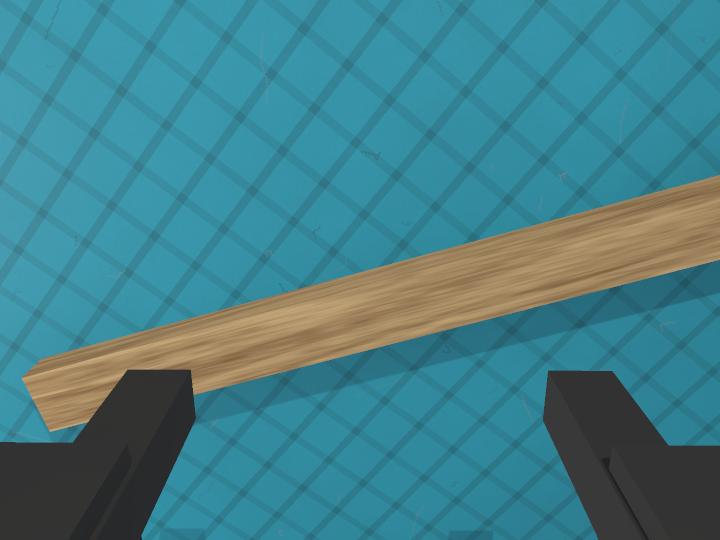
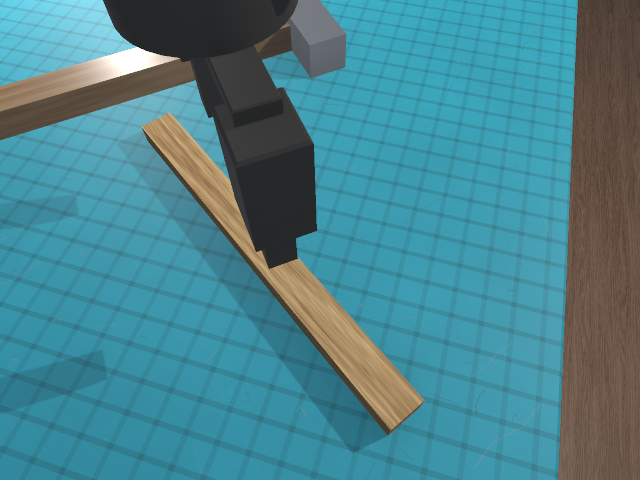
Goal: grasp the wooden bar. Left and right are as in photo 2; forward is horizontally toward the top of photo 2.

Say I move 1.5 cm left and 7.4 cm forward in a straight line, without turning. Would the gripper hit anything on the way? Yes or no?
No
